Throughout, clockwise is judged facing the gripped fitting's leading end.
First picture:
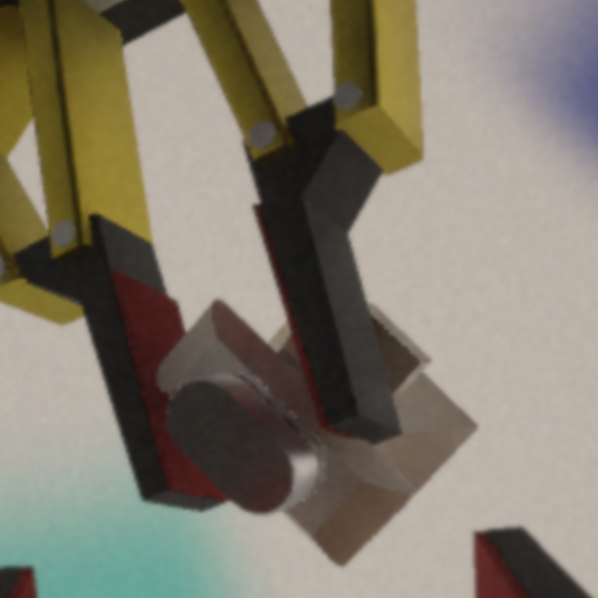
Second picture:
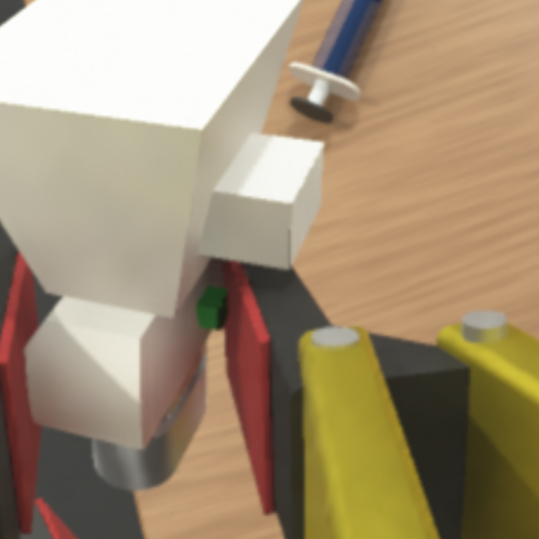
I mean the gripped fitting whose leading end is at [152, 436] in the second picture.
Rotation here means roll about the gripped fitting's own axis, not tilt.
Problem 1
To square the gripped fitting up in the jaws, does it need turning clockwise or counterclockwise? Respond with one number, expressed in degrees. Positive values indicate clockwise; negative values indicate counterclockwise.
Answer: +25.1
